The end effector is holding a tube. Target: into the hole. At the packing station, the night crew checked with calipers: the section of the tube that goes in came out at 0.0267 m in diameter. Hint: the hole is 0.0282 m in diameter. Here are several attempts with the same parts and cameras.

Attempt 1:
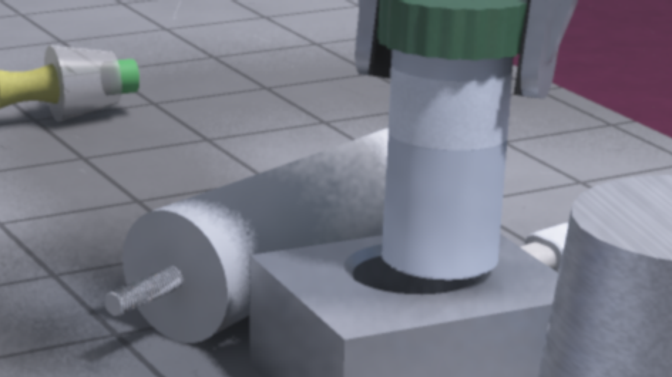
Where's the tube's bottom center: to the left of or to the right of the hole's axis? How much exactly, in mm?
right, 6.0 mm
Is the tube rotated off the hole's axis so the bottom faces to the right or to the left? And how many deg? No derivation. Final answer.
left, 1 degree
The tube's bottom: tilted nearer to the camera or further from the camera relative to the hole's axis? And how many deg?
nearer, 3 degrees
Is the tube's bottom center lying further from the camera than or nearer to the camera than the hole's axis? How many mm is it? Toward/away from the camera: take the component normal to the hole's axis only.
nearer, 1.8 mm
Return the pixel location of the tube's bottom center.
[439, 261]
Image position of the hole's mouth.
[413, 267]
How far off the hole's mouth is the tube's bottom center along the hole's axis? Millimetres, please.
2.5 mm

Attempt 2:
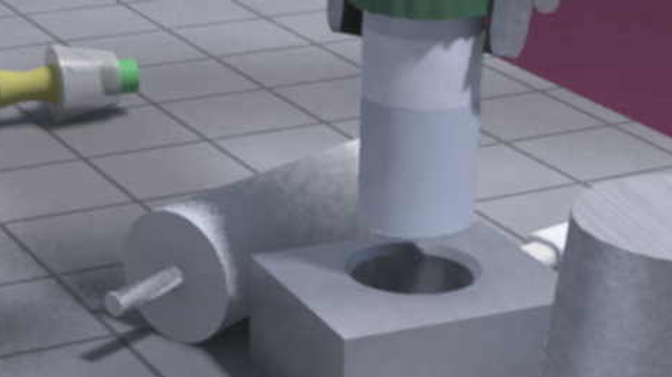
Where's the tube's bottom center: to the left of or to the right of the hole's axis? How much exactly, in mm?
0.0 mm
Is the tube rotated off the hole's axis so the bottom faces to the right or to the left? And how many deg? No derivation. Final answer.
0 degrees
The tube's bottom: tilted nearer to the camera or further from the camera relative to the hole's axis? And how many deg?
0 degrees
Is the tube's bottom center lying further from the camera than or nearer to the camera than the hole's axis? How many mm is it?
0.0 mm
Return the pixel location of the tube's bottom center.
[415, 220]
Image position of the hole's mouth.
[413, 267]
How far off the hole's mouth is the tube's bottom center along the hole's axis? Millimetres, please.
11.7 mm

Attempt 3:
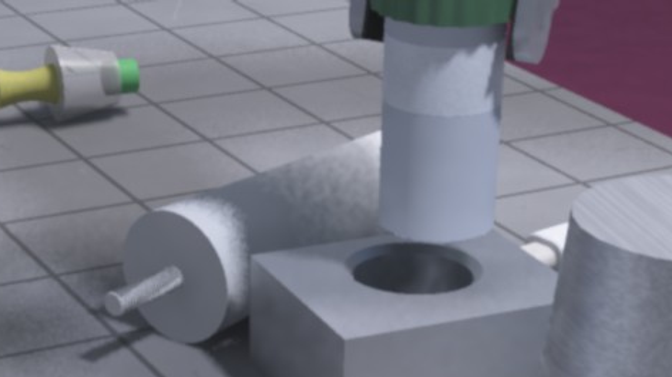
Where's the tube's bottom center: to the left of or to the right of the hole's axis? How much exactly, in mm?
right, 4.7 mm
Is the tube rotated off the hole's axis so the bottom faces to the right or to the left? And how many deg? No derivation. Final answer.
0 degrees
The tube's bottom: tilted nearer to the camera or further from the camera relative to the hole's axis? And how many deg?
further, 1 degree
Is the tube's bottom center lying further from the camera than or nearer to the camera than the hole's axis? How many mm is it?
further, 2.7 mm
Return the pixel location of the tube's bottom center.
[435, 224]
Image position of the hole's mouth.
[413, 267]
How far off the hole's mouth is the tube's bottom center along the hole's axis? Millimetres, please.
9.9 mm

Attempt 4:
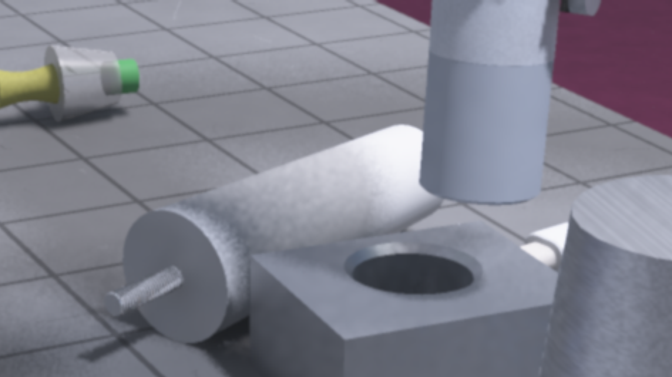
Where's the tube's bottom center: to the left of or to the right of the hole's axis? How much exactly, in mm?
right, 13.9 mm
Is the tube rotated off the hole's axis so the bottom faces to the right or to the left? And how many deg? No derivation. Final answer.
left, 2 degrees
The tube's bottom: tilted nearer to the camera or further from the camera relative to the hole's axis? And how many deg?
nearer, 6 degrees
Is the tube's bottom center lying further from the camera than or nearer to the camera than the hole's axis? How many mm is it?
nearer, 13.0 mm
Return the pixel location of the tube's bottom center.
[479, 191]
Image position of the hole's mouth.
[413, 267]
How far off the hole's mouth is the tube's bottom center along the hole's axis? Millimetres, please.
24.1 mm

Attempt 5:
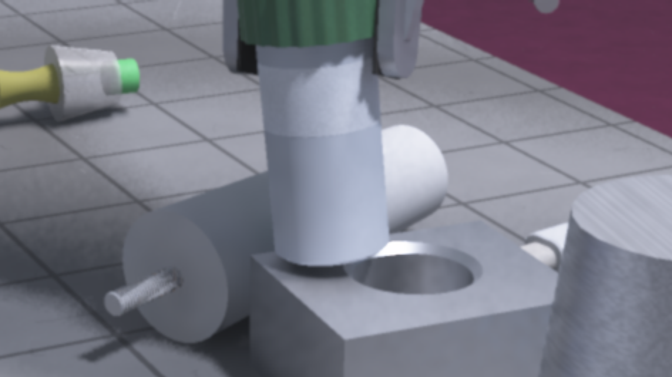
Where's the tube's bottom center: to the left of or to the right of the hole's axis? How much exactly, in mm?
left, 18.9 mm
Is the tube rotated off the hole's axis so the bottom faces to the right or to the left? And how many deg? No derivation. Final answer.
right, 6 degrees
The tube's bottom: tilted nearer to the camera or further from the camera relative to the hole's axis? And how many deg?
nearer, 4 degrees
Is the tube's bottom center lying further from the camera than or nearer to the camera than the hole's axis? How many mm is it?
further, 3.5 mm
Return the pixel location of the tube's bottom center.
[332, 249]
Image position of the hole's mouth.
[413, 267]
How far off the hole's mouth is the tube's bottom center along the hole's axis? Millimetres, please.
2.5 mm

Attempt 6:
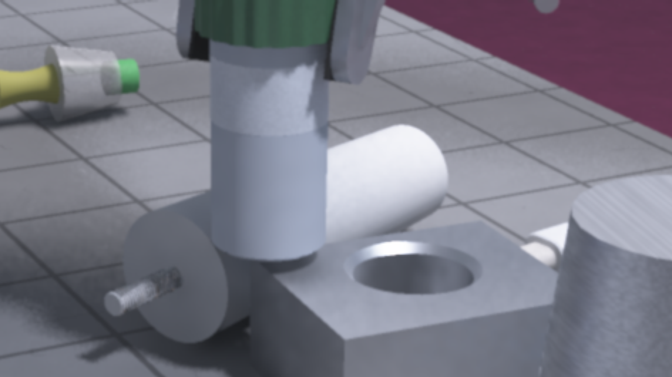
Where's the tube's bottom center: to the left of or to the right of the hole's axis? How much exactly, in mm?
left, 33.7 mm
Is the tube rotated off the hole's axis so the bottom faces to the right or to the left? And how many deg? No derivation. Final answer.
0 degrees
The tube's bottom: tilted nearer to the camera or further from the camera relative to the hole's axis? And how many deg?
0 degrees
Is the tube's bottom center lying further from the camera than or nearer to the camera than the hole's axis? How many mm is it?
further, 5.3 mm
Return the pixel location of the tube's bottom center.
[268, 241]
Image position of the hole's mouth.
[413, 267]
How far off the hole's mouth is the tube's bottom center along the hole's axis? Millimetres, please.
3.4 mm
